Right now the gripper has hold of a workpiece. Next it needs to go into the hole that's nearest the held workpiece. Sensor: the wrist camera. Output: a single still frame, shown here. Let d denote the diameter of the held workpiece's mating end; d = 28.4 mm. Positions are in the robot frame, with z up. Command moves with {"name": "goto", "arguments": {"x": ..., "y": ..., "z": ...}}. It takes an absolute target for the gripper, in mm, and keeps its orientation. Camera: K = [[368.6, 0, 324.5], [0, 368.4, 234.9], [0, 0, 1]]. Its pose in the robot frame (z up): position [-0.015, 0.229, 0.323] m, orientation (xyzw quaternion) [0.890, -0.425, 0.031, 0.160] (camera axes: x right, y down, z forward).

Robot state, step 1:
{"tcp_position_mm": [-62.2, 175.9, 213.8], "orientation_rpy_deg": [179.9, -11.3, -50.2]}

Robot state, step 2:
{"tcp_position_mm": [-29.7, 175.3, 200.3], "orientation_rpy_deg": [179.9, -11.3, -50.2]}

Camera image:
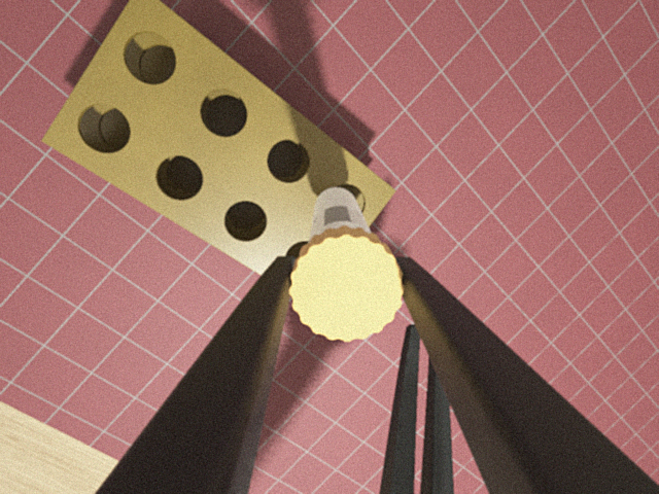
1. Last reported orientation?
[179.9, -11.3, -50.2]

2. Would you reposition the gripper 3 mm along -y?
{"name": "goto", "arguments": {"x": -29.7, "y": 172.3, "z": 200.3}}

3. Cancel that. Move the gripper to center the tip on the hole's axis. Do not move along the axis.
{"name": "goto", "arguments": {"x": -22.7, "y": 164.2, "z": 200.3}}
